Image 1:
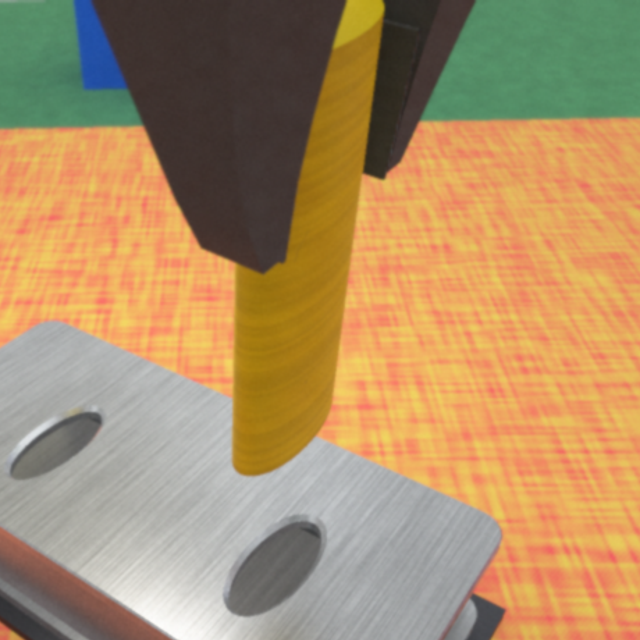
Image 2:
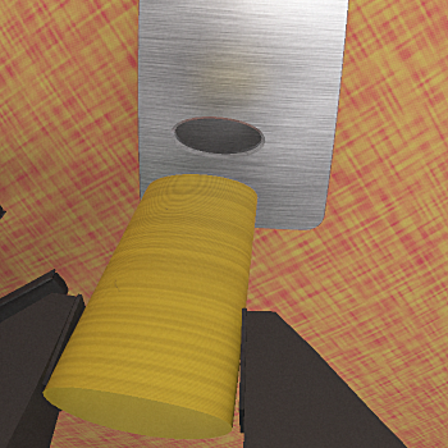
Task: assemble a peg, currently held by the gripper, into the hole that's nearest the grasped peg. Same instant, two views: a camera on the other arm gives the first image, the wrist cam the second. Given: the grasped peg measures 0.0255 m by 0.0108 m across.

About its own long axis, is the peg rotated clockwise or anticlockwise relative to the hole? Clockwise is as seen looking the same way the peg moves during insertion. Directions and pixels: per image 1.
anticlockwise

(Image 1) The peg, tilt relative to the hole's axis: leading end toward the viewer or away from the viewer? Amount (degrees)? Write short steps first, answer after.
If it were straight, the peg would be seen about 49° from end-on
It's seen about 46° from end-on
Its back end leans 49 - 46 = 3° toward the viewer, so its leading end points away from the viewer
Answer: 3 degrees away

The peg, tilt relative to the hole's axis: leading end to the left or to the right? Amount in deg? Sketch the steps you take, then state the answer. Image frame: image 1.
Leading end at (283, 424)
30 mm back along its center line: (296, 259)
If it were straight, that would be at (293, 254)
The difference has a component of 3.5 px to the right
At about 7.64 px/mm, that's 3.5 / 7.64 = 0.5 mm
Its back end leans asin(0.5 / 30) = 1° that way, so its leading end points to the left
Answer: 1 degree left

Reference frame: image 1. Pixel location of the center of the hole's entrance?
(276, 562)

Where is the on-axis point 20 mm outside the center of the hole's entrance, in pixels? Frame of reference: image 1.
(281, 485)

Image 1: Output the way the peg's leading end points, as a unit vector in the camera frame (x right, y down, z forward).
[0.02, 0.73, 0.68]

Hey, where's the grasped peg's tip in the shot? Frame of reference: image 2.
(201, 194)

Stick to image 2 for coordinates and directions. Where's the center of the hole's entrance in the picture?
(217, 137)

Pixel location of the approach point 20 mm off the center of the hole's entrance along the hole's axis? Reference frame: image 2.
(209, 168)

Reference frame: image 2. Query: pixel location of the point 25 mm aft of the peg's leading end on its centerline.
(179, 263)

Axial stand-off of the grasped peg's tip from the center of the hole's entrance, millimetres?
33.8 mm

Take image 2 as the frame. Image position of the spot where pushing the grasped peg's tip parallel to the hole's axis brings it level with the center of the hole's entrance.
(216, 137)

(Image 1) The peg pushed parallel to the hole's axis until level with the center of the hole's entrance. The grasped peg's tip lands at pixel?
(276, 563)
